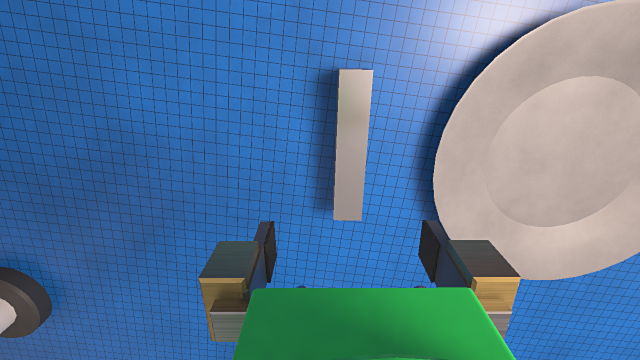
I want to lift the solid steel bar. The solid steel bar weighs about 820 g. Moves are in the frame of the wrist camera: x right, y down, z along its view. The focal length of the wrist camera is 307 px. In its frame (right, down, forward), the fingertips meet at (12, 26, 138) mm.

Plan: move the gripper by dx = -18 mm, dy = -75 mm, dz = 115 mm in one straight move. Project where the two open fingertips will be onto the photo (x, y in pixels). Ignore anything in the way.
(273, 121) and (352, 120)

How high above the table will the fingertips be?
25 mm

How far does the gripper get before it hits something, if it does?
About 133 mm
